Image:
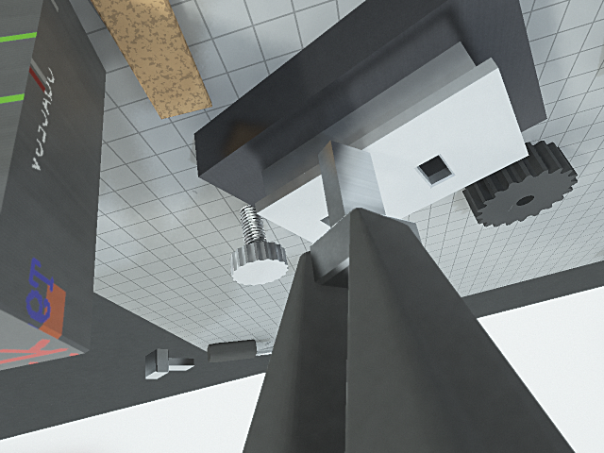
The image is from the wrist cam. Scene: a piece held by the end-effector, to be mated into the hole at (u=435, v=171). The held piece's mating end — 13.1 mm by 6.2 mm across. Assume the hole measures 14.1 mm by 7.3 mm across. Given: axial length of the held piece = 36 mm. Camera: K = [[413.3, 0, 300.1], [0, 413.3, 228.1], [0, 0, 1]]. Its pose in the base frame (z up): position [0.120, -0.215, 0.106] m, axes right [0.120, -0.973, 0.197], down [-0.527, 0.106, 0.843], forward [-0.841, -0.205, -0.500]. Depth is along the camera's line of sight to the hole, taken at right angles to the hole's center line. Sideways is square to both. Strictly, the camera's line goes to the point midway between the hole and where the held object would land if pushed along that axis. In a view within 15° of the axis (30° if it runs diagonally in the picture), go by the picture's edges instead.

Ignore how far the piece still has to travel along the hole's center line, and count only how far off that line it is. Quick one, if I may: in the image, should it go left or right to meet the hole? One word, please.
right

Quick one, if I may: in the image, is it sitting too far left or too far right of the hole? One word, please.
left

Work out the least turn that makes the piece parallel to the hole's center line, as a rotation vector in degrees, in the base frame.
[5, 2, 0]
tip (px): (344, 153)
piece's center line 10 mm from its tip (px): (350, 183)

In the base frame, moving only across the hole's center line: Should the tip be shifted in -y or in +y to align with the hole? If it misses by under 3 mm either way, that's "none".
-y

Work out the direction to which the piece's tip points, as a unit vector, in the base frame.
[0.03, -0.08, -1.00]

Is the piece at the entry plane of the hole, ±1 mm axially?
yes

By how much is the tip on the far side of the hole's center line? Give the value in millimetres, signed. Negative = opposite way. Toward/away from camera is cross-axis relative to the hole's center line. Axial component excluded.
-27.7

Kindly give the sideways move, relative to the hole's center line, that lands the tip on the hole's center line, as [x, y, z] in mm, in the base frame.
[-12.5, -32.9, 0.0]
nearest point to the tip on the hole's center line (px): (436, 173)

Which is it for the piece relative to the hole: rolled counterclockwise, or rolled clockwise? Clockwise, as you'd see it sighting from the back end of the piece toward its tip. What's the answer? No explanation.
counterclockwise

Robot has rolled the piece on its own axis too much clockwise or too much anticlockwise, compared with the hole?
anticlockwise
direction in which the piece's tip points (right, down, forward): [-0.11, -0.86, 0.49]

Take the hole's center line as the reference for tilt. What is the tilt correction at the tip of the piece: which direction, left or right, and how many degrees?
Left, 5°

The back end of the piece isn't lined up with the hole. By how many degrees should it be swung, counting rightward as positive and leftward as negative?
+5°
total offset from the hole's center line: 35.2 mm
